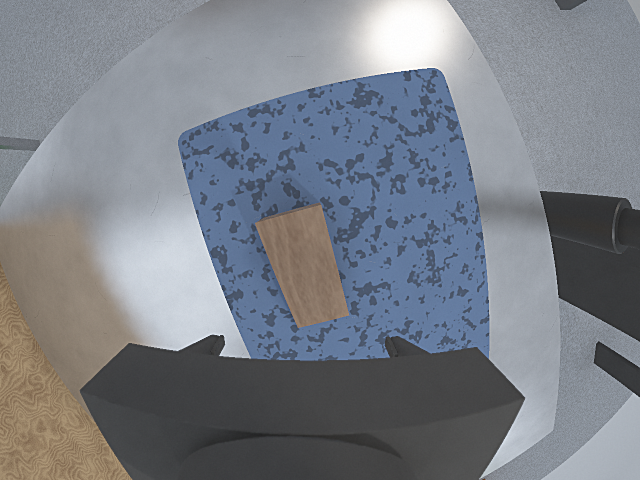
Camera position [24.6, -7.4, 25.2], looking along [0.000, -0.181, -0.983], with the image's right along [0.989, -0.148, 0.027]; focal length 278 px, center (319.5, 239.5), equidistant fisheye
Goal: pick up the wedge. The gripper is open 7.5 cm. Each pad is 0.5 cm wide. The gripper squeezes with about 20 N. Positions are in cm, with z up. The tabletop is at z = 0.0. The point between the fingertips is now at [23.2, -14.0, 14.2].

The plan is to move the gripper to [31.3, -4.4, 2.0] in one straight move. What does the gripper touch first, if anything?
Nothing
